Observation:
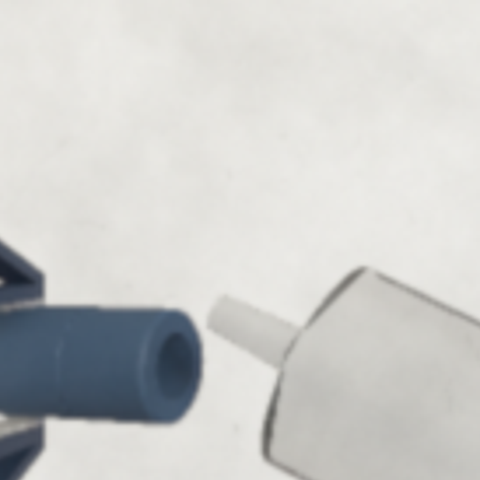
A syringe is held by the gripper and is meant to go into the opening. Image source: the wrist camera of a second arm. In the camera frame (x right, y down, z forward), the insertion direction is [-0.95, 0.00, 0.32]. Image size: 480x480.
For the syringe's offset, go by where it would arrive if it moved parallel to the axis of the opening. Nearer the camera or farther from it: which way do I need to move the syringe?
Farther from it.

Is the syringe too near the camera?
Yes

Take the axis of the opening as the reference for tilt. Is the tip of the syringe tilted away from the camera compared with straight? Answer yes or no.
no

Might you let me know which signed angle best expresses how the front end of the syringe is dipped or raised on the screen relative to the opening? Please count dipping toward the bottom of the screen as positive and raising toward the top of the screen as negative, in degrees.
-23°

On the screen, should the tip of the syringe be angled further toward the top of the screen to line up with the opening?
No

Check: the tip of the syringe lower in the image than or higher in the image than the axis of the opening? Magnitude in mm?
6 mm higher
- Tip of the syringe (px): (217, 311)
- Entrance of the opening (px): (175, 366)
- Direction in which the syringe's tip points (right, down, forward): [-0.88, -0.41, 0.24]
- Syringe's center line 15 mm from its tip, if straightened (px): (361, 315)
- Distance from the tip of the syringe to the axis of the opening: 9 mm
